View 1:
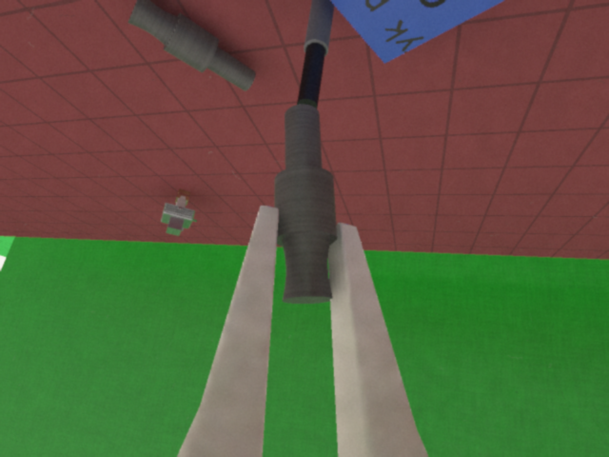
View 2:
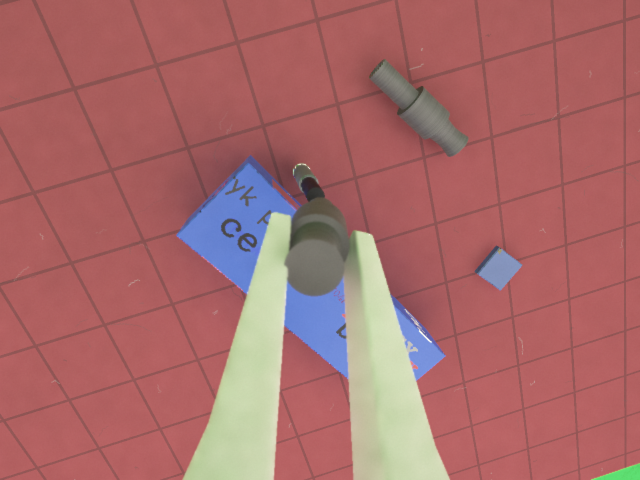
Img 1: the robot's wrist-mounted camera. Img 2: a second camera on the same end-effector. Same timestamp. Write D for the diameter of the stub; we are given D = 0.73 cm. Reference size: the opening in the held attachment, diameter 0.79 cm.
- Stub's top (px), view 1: (307, 106)
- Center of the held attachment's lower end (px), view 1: (302, 114)
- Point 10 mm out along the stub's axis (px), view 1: (303, 129)
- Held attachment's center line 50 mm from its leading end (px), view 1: (306, 262)
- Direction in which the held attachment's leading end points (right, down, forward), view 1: [-0.03, -0.95, 0.33]
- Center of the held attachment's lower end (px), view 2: (320, 212)
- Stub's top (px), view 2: (315, 196)
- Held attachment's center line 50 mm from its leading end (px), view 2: (315, 253)
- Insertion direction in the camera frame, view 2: [-0.13, -0.31, 0.94]
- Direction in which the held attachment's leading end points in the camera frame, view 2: [0.03, -0.28, 0.96]
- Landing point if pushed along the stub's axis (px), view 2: (317, 207)
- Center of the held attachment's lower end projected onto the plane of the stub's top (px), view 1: (304, 96)

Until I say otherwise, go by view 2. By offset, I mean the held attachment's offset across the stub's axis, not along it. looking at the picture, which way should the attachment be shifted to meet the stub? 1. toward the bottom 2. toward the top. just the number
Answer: 2

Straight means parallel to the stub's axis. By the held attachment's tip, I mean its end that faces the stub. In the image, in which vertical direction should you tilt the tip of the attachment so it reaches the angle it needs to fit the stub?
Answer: Up

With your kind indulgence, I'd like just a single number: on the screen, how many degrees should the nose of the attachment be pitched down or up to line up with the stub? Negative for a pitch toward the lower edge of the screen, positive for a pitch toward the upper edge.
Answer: +2°

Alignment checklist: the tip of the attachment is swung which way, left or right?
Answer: right

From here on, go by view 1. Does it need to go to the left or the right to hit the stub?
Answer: right

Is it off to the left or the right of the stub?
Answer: left
